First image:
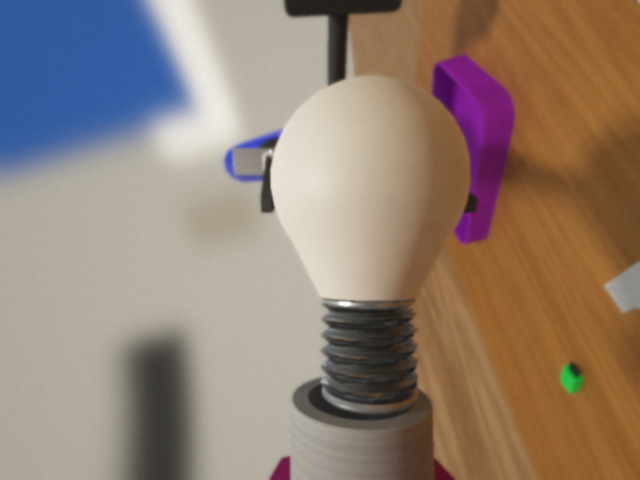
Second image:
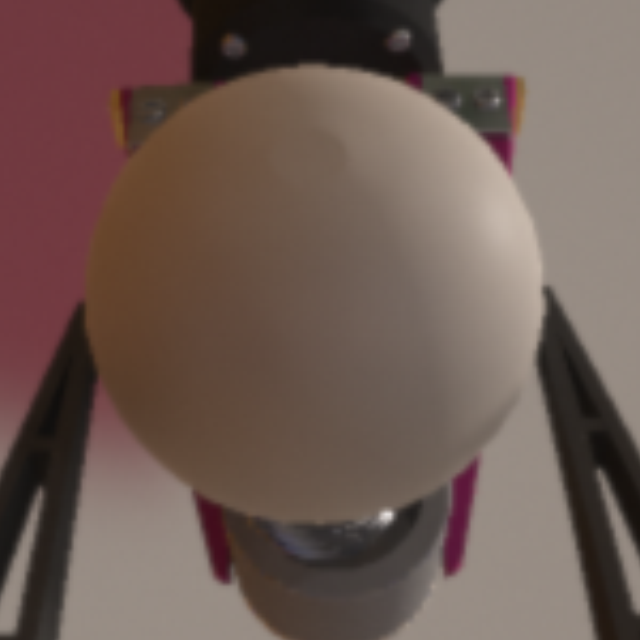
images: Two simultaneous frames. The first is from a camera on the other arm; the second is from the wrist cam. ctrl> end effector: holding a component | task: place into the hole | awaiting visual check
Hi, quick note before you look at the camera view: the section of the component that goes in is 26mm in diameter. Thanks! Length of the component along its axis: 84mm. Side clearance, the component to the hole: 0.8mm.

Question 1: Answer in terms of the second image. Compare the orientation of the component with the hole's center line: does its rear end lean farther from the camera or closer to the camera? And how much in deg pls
closer, 1°
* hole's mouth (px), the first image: (360, 396)
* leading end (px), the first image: (369, 394)
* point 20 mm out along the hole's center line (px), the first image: (359, 319)
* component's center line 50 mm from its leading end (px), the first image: (367, 208)
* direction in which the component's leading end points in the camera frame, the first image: [0.00, 1.00, -0.08]
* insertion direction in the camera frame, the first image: [0.00, 1.00, -0.07]
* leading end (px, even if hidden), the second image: (320, 487)
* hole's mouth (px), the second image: (336, 487)
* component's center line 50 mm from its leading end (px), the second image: (315, 328)
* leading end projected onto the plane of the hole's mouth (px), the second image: (320, 488)
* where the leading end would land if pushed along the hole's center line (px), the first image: (369, 395)
